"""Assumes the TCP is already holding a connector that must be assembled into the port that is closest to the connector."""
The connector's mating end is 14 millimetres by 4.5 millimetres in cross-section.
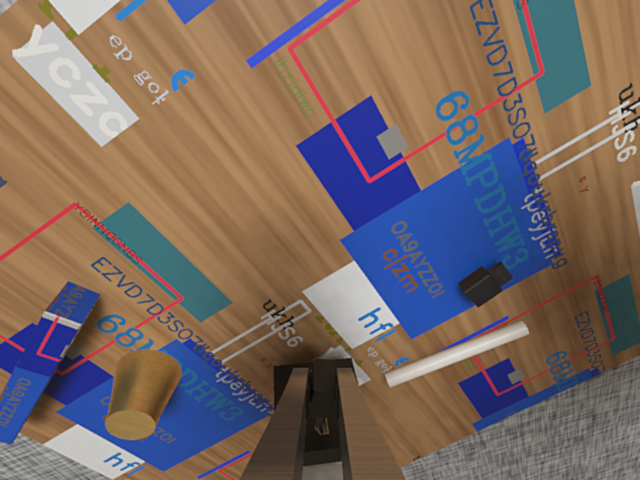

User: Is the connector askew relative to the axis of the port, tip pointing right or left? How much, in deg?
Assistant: Left, 10°
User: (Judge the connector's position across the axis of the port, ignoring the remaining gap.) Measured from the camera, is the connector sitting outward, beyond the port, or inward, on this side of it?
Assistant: Inward
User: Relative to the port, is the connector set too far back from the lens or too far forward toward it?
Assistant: Too far forward toward the lens, 3.1 mm.
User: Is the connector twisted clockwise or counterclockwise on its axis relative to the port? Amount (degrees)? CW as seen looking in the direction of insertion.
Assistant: Clockwise, 7°
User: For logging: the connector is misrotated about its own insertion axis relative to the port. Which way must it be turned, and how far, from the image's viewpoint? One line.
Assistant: counterclockwise 7 degrees
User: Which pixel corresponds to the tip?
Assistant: [315, 413]
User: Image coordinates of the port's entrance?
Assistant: [320, 419]
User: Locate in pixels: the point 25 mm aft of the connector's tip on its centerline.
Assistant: [324, 376]
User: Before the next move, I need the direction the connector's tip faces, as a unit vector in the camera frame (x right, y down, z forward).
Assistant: [-0.16, 0.86, 0.49]
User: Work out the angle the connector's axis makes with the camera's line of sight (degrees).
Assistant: 36°
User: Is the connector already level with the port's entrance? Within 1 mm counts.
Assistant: No
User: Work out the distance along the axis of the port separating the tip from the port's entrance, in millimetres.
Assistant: 9.2 mm
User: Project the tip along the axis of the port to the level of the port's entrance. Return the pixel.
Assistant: [315, 425]
